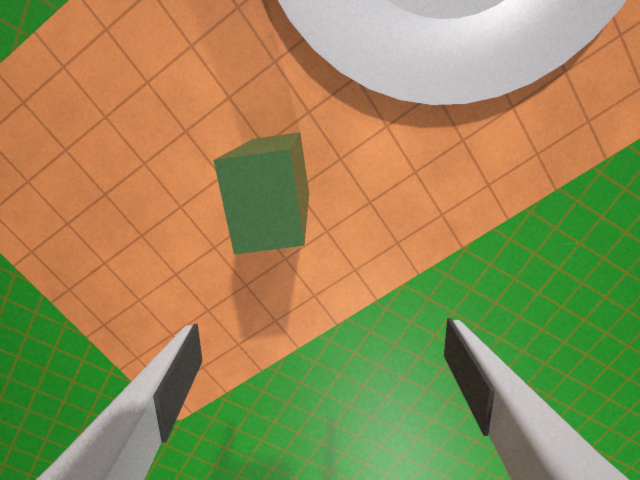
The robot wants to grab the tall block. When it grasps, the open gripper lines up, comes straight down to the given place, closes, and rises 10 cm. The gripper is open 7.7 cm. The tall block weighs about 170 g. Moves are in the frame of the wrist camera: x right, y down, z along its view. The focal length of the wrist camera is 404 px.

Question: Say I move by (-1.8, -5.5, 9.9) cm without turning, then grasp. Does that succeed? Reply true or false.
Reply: true
